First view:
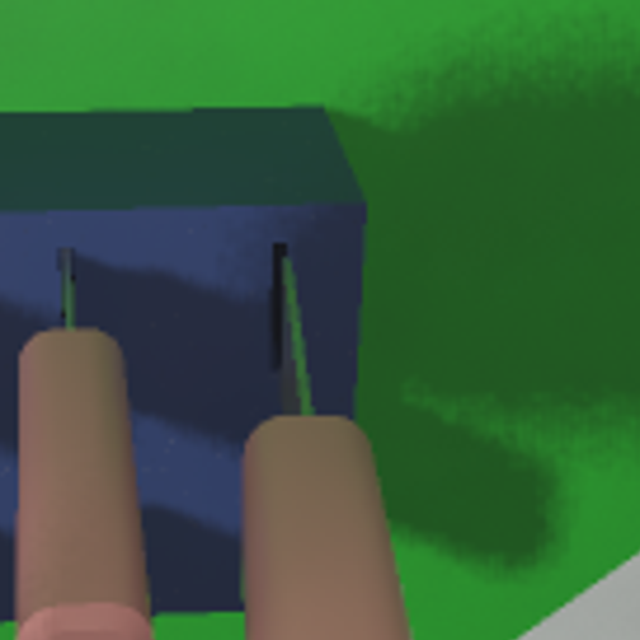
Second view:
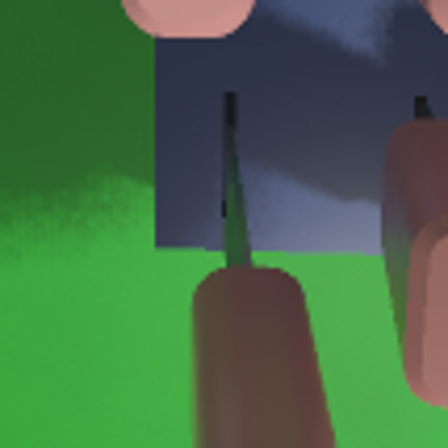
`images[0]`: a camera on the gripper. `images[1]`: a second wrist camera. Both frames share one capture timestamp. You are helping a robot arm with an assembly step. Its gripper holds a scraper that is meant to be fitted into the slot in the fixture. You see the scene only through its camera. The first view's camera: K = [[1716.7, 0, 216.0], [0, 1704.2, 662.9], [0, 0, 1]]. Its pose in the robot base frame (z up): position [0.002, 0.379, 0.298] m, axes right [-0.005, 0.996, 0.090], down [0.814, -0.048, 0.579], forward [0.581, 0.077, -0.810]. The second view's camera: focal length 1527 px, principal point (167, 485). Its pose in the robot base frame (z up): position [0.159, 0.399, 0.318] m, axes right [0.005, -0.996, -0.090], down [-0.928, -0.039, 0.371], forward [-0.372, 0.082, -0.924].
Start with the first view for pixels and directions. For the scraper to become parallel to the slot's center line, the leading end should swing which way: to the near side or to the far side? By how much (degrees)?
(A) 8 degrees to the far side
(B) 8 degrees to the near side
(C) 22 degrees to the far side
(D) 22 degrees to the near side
B

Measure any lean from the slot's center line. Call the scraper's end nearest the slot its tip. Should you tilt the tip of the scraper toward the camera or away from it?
toward

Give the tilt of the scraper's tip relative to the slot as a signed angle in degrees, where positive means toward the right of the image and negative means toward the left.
+3°

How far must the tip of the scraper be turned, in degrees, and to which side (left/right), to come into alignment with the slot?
3 degrees, left

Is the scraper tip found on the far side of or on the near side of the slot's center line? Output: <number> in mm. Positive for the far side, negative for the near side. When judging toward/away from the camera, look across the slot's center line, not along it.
-2.1
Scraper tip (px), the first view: (284, 316)
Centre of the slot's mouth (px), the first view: (277, 308)
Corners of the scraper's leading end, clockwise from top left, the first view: (283, 257), (287, 257), (284, 373), (281, 373)
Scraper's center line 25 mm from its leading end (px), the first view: (290, 369)
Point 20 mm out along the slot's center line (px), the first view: (294, 363)
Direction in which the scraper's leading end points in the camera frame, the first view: [0.00, -0.48, 0.88]
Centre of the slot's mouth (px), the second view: (229, 156)
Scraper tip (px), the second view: (227, 177)
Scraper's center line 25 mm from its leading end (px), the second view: (233, 225)
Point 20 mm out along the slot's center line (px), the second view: (223, 177)
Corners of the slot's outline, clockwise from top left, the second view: (225, 92), (237, 92), (234, 218), (222, 218)
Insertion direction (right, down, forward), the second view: [0.09, -0.37, 0.92]
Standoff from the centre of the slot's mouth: 8.1 mm
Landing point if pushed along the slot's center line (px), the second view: (230, 169)
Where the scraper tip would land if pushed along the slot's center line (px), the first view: (277, 295)
